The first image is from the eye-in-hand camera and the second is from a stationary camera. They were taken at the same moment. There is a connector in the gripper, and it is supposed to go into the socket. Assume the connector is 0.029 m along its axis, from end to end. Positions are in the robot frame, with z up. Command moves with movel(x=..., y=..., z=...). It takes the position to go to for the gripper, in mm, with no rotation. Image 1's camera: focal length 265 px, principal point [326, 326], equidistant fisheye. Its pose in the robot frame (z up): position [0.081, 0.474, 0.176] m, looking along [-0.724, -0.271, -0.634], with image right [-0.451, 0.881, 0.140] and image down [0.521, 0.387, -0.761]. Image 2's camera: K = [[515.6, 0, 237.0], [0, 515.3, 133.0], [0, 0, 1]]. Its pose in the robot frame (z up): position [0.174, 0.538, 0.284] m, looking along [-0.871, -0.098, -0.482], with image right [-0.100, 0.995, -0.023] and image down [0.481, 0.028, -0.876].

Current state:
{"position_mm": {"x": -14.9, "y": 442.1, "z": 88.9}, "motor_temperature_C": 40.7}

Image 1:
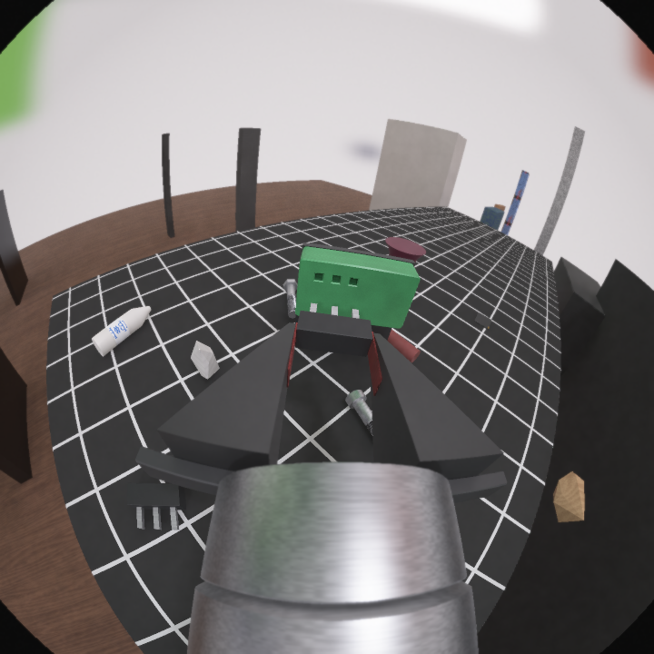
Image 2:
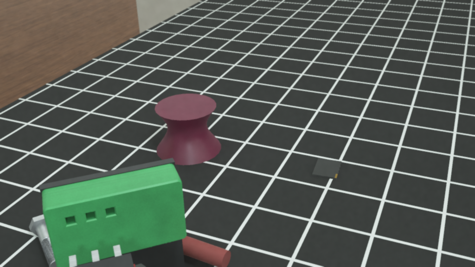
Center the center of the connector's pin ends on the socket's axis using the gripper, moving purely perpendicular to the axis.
movel(x=-15.5, y=443.3, z=88.7)
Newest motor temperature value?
40.7 C
